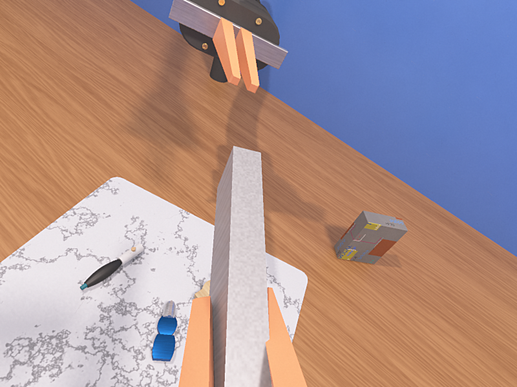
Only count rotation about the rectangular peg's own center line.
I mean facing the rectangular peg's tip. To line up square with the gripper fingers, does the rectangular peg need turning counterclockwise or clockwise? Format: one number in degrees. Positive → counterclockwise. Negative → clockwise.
-20
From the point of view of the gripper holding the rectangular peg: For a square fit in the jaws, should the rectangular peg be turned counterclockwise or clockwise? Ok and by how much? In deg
counterclockwise, 20°
